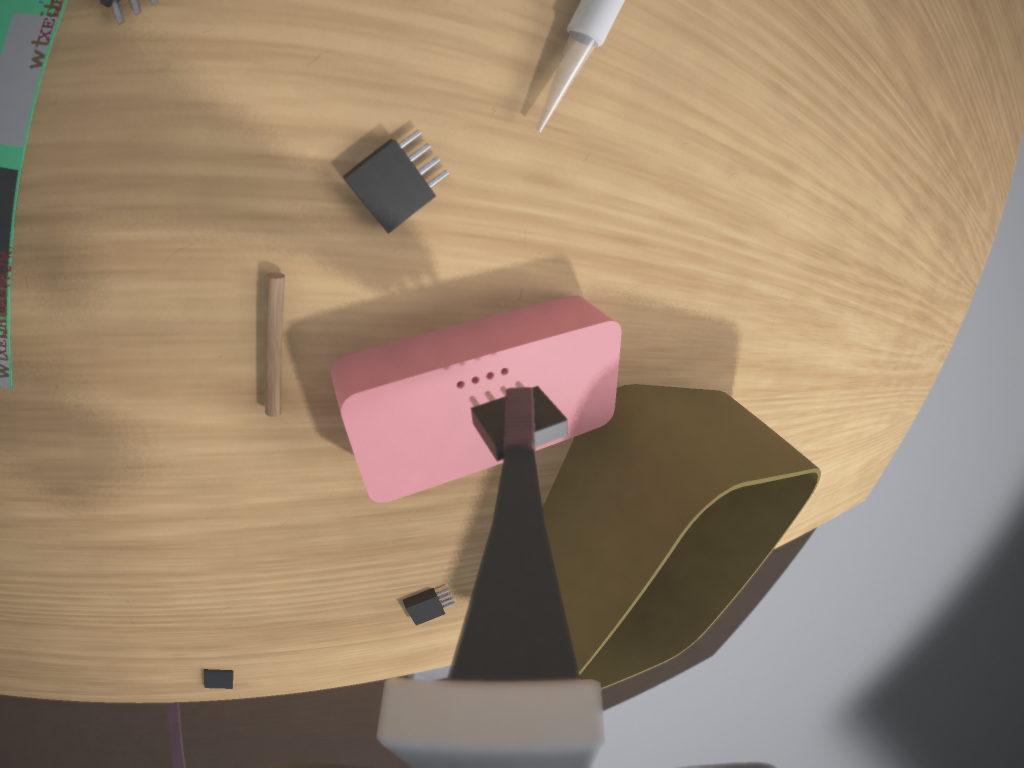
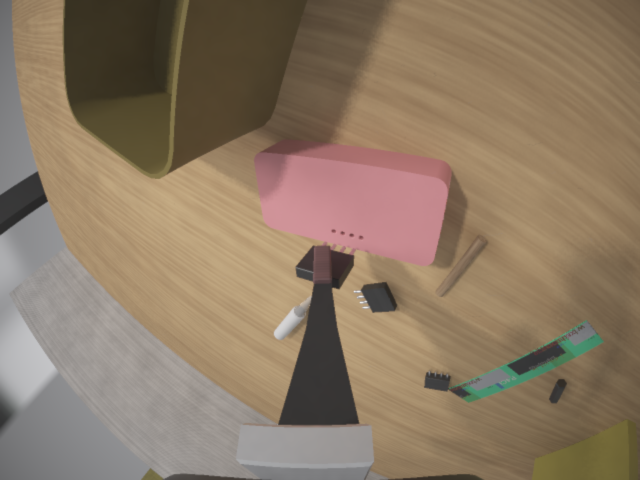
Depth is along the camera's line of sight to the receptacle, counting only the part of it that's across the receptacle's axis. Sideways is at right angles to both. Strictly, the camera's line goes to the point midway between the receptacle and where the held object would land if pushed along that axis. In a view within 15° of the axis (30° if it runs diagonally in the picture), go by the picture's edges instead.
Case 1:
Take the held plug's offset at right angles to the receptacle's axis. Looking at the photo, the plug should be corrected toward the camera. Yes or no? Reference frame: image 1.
No
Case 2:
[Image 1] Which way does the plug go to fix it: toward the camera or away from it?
Away from the camera, 0.8 mm.
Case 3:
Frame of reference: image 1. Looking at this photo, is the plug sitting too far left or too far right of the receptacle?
It's sitting too far right.
